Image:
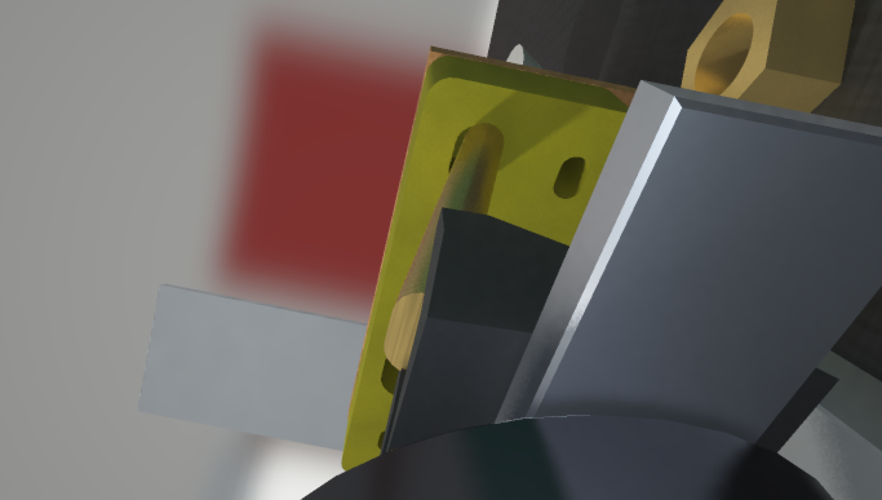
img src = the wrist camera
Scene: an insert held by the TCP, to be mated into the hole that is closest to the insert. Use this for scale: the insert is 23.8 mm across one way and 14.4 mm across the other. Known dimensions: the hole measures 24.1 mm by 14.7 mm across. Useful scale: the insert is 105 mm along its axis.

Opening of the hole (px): [472, 158]
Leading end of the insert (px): [480, 154]
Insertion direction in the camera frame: [0.09, -0.53, 0.84]
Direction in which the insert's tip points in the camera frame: [0.29, -0.54, 0.79]
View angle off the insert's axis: 22°
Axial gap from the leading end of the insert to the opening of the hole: 2.0 mm
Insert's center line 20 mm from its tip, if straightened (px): [485, 175]
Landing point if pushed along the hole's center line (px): [479, 152]
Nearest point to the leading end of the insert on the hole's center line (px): [472, 160]
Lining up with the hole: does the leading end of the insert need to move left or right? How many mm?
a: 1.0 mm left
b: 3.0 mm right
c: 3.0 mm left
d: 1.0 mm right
c
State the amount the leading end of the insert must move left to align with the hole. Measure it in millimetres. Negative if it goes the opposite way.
3.0
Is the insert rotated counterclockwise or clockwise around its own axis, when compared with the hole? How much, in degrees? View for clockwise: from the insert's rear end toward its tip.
0°
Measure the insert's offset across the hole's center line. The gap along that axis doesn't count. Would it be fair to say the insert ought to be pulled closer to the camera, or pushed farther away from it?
pushed
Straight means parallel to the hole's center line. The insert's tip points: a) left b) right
b
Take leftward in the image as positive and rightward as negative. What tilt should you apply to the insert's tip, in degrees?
12°
